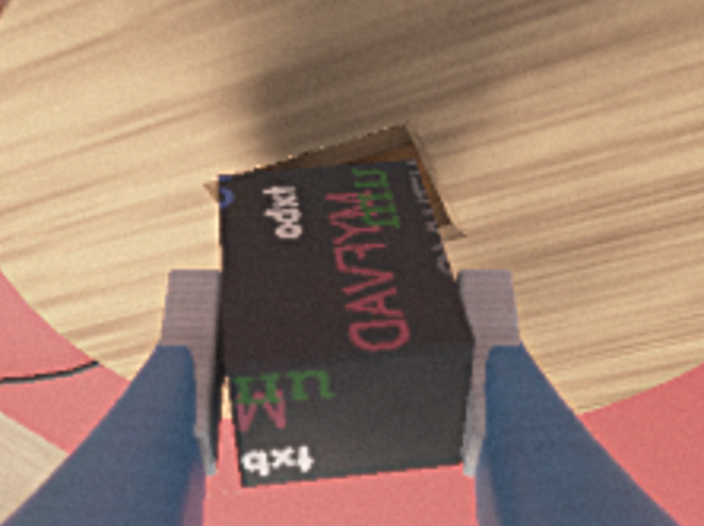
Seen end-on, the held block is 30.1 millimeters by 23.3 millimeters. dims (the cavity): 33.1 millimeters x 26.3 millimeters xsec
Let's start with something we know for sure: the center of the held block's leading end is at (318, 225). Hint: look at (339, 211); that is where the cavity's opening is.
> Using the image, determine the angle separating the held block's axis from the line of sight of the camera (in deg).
37 deg

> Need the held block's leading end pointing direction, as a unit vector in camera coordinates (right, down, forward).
[-0.12, -0.65, 0.75]

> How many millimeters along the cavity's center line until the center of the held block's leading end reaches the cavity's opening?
9.7 mm

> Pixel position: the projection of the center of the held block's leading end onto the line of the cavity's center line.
(339, 255)

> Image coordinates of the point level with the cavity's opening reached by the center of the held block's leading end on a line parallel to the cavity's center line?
(319, 181)

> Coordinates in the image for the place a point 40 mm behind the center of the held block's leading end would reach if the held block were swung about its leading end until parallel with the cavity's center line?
(314, 452)

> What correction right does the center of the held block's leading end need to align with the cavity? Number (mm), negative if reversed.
+3.5

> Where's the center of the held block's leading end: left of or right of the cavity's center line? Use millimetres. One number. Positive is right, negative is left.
-3.5

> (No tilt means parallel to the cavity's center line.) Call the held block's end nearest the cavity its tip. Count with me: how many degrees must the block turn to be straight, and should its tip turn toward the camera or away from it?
13 degrees, toward the camera.

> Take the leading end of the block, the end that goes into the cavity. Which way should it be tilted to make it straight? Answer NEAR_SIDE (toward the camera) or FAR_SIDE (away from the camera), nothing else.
NEAR_SIDE

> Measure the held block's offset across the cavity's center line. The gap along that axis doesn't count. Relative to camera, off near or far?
Near

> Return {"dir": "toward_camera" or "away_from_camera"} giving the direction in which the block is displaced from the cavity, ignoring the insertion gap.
{"dir": "toward_camera"}

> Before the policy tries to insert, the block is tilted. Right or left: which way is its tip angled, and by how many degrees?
Left, 7 degrees

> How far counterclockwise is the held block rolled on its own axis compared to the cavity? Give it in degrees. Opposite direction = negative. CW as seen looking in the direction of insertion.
-23

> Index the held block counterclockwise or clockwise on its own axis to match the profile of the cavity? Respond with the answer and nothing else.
Counterclockwise
